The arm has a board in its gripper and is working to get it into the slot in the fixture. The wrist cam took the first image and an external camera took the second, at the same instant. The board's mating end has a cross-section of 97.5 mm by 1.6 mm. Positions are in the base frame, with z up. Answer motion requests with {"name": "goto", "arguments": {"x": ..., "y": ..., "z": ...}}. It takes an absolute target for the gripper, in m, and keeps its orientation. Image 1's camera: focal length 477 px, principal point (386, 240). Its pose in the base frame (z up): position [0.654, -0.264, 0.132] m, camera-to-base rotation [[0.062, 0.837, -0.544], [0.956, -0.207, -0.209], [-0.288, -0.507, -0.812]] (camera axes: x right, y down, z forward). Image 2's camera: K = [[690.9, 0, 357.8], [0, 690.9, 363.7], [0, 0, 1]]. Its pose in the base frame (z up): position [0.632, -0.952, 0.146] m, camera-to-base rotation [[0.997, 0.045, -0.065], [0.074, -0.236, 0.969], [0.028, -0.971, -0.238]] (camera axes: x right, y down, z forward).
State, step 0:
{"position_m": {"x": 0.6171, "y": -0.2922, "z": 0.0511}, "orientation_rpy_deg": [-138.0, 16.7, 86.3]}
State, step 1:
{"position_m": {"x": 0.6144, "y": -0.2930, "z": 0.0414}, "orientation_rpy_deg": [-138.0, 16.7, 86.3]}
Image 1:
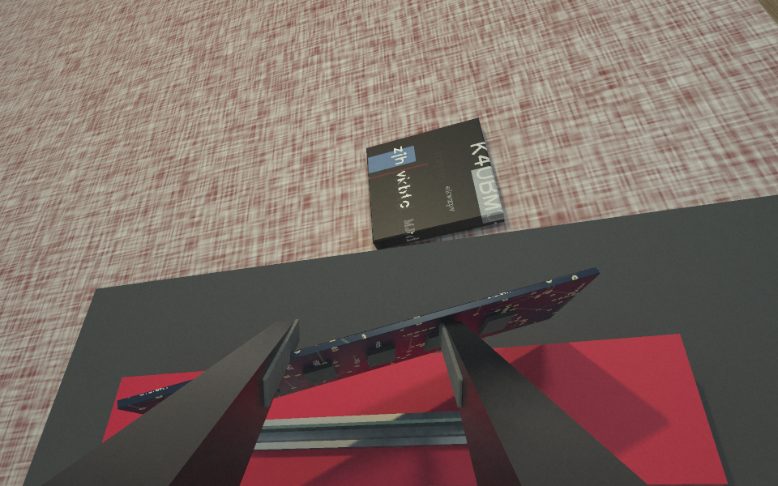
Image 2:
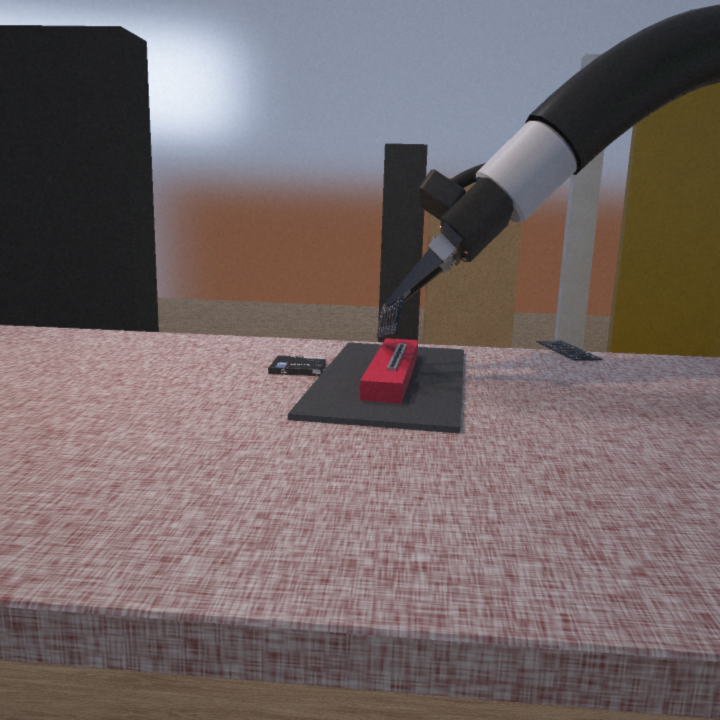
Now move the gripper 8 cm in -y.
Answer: {"name": "goto", "arguments": {"x": 0.6144, "y": -0.3730, "z": 0.0414}}

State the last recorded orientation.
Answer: [-138.0, 16.7, 86.3]
